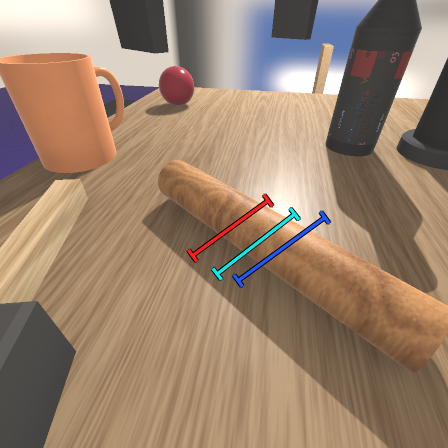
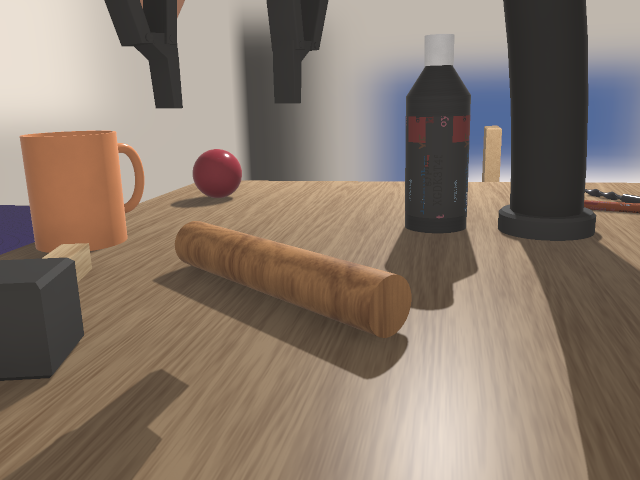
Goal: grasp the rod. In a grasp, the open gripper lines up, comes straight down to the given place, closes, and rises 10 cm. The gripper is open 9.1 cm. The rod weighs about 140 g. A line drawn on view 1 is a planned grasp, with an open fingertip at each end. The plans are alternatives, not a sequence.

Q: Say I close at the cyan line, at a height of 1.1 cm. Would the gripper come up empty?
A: No.

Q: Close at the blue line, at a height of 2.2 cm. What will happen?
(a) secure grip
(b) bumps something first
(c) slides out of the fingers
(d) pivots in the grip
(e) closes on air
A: a
